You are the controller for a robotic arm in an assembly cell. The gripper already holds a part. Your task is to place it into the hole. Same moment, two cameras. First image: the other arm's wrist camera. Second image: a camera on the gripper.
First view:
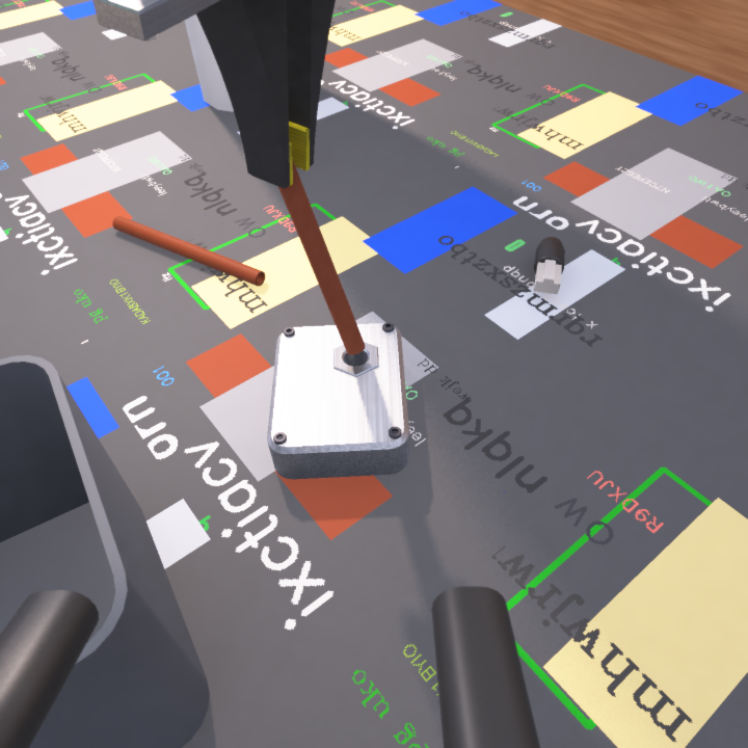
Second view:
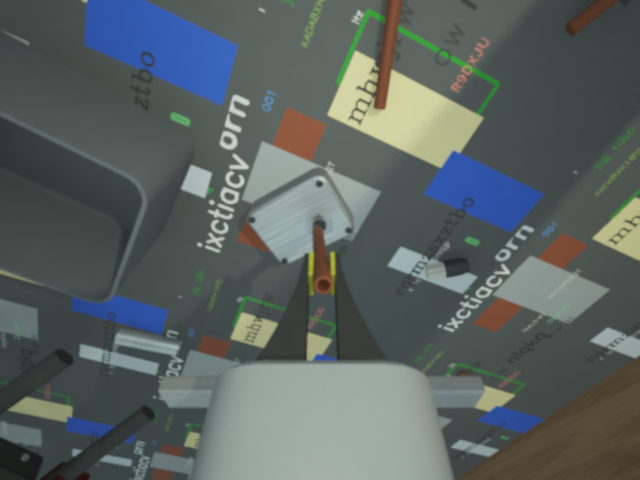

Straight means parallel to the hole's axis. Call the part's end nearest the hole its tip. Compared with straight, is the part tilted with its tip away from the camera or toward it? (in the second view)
It's tilted with its tip away from the camera.
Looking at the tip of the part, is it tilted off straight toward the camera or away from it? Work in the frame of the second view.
Away
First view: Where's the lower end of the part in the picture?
[355, 348]
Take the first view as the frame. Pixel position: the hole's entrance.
[355, 356]
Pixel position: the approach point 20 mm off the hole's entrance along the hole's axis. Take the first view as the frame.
[352, 320]
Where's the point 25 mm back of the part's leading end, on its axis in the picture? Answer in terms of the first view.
[335, 297]
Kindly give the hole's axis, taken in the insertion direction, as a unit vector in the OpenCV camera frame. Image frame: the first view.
[0.02, 0.66, 0.75]
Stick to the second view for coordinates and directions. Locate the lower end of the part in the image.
[317, 231]
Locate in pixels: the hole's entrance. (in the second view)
[319, 226]
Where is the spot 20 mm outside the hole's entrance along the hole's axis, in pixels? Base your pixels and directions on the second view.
[319, 241]
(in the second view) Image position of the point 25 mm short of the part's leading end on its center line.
[318, 240]
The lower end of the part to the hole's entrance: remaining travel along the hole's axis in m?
0.0061 m
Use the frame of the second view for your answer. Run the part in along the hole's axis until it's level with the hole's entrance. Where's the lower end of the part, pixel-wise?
[317, 227]
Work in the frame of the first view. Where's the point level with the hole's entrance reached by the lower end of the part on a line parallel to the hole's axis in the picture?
[356, 359]
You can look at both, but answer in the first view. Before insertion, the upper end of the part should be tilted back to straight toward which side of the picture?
Right
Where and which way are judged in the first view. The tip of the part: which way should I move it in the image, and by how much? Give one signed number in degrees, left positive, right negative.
14°
